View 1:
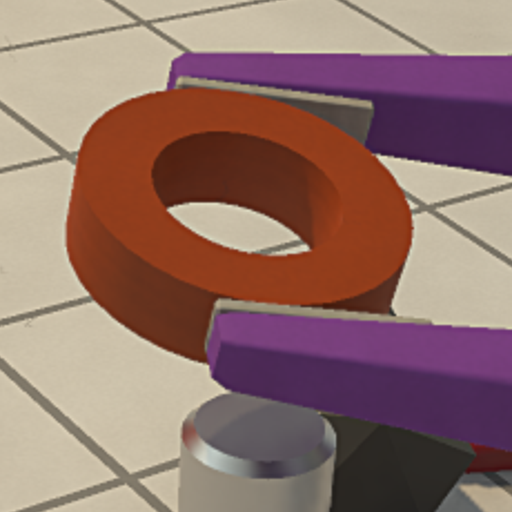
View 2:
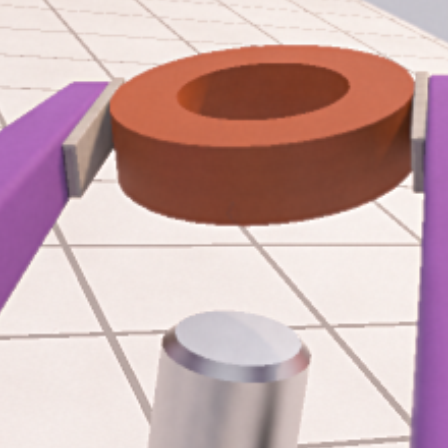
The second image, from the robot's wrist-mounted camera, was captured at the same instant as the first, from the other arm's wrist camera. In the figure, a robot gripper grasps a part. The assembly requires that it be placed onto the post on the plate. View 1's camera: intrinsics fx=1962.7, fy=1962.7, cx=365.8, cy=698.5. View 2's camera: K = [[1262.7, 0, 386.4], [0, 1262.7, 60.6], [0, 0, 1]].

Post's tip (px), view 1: [259, 424]
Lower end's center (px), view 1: [230, 262]
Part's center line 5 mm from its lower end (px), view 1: [240, 221]
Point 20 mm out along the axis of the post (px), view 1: [272, 250]
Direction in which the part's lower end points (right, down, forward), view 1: [-0.25, 0.63, 0.74]
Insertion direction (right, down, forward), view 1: [-0.10, 0.76, 0.64]
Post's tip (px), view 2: [238, 336]
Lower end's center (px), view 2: [268, 163]
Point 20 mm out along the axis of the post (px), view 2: [264, 161]
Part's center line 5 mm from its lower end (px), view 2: [265, 120]
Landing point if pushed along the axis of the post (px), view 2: [245, 322]
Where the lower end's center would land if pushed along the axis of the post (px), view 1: [221, 425]
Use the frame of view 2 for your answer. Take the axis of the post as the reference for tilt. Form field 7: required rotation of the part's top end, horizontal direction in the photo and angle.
Right, 11.6°
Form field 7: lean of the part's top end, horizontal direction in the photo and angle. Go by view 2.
Left, 11.6°
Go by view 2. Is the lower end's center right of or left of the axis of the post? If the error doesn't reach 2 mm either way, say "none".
none
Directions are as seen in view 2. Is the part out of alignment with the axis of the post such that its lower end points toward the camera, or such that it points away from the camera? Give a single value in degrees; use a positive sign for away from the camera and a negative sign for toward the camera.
6.3
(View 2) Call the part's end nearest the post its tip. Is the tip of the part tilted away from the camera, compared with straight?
Yes
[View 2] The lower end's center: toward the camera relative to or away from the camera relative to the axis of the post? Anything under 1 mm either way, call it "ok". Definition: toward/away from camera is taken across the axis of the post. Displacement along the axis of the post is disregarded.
Away
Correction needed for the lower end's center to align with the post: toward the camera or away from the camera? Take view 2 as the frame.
Toward
